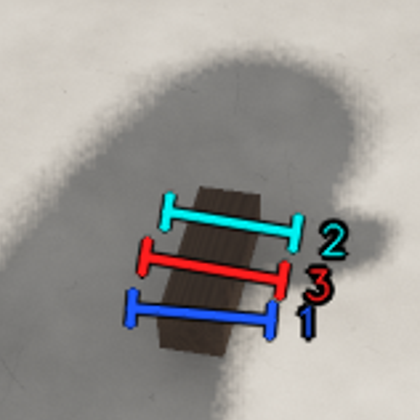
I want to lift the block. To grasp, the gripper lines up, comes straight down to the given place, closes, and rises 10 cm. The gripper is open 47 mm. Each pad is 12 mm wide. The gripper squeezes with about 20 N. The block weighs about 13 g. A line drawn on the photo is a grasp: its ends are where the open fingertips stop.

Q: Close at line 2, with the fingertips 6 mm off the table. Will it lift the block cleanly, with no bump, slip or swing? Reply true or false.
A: true
